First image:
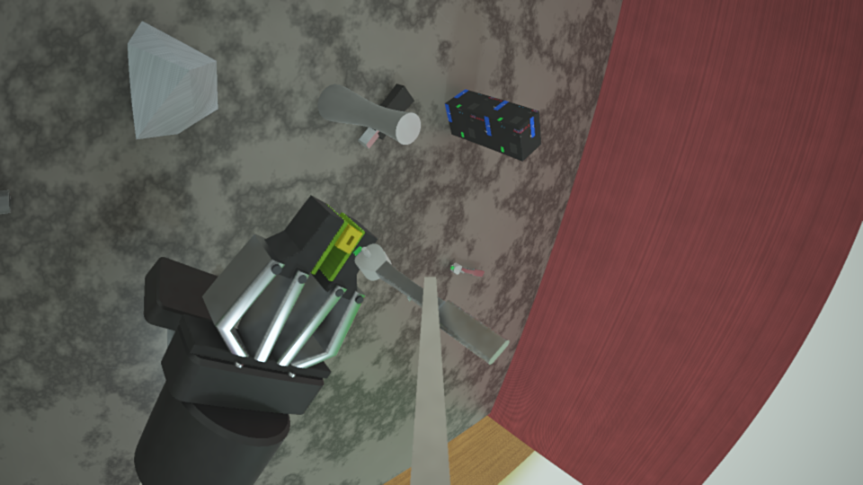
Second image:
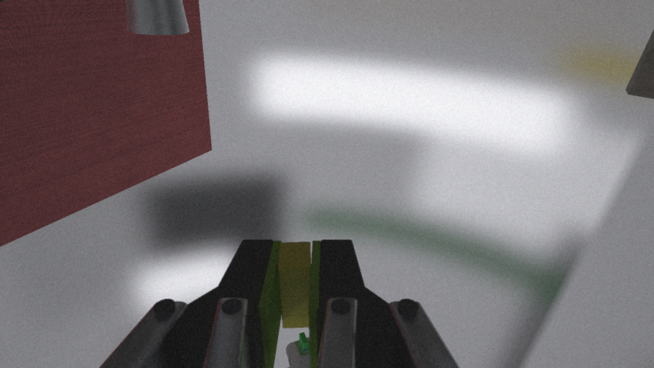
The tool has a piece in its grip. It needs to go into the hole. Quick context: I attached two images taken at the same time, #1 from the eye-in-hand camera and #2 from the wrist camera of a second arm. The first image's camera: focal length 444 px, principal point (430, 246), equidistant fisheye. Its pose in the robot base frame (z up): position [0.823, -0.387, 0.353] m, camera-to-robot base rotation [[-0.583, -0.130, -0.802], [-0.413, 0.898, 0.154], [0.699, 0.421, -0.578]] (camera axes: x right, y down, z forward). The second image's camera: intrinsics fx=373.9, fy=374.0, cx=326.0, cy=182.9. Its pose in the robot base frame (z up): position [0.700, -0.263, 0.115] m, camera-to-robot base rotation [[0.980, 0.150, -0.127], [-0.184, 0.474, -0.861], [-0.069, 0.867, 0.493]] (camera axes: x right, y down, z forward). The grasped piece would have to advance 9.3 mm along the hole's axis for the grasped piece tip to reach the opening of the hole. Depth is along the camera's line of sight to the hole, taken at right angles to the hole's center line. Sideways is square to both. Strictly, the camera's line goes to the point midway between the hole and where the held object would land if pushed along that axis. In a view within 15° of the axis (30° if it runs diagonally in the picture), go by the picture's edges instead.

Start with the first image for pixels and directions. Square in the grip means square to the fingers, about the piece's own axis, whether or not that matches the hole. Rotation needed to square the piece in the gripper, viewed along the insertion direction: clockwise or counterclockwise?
Clockwise
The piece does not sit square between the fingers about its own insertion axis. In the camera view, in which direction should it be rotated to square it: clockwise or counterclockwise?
Clockwise
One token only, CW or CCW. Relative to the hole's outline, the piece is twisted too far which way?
CW
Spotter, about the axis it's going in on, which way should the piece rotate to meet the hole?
Counterclockwise
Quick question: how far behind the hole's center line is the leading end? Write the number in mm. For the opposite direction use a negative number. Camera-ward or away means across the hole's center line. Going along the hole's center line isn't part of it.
-1
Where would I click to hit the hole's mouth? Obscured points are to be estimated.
(350, 240)
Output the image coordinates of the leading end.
(357, 250)
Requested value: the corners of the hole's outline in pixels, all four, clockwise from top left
(351, 235), (354, 237), (349, 245), (345, 244)
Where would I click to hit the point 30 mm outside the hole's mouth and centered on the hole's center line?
(389, 268)
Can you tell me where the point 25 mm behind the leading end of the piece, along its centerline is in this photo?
(391, 275)
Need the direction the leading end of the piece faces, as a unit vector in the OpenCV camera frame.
[-0.67, -0.40, 0.63]
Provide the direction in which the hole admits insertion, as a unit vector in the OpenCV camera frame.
[-0.67, -0.40, 0.63]
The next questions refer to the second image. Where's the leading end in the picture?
(303, 337)
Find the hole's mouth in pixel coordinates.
(297, 313)
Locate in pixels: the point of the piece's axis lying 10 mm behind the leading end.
(304, 357)
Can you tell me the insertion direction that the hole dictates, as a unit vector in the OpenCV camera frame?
[0.00, -0.87, -0.49]
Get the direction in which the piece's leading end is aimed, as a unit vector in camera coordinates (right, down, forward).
[0.00, -0.87, -0.49]
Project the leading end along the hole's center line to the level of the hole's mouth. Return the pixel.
(302, 317)
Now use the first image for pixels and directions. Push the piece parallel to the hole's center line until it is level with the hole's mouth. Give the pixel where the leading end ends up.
(346, 242)
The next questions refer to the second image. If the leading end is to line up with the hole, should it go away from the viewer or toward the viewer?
Away
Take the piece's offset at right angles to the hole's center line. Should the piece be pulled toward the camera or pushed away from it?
pushed
